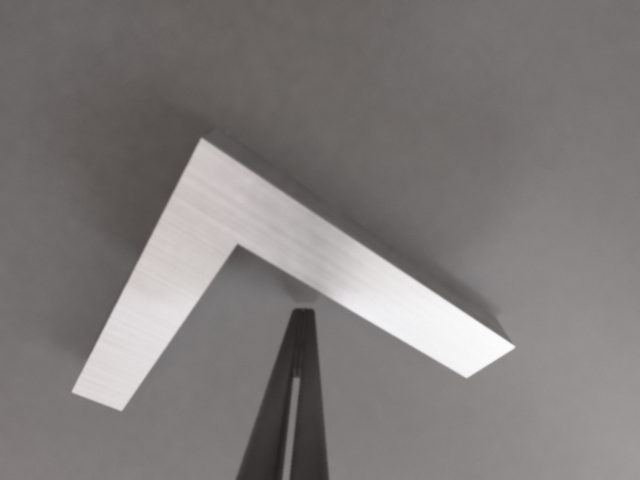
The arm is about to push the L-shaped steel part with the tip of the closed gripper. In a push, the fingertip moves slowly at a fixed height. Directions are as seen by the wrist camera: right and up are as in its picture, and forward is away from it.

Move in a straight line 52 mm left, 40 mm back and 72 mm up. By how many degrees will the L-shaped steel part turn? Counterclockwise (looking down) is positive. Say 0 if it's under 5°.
22

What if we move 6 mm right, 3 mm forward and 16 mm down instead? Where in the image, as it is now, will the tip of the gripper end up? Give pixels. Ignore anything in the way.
(319, 347)

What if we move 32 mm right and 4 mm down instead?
(382, 321)

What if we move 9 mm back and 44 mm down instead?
(302, 433)
